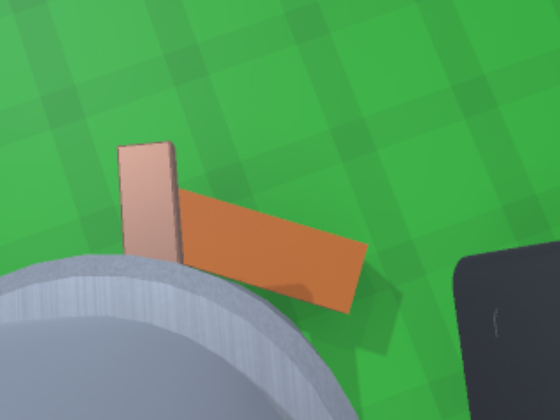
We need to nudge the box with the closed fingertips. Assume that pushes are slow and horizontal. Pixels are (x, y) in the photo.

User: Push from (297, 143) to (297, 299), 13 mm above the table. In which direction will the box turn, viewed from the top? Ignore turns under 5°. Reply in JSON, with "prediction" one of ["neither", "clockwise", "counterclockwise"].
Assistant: {"prediction": "clockwise"}
